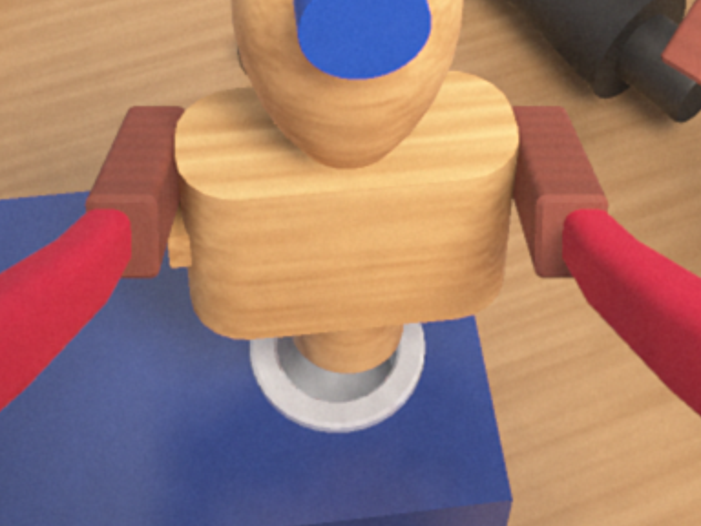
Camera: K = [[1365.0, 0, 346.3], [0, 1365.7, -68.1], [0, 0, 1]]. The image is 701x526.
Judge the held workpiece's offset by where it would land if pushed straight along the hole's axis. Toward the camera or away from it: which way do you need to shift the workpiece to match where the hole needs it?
Away
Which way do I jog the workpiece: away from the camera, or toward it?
away
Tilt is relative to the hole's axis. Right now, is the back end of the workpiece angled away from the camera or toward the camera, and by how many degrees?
Away from the camera, 8 degrees
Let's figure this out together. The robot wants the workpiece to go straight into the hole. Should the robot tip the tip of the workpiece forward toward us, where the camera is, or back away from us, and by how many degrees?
Back away from us, 8 degrees.
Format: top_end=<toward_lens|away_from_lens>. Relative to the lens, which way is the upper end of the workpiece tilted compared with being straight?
top_end=away_from_lens
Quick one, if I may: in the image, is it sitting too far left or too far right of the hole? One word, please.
right
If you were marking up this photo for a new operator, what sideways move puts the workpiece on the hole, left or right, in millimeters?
Left, 1.0 mm
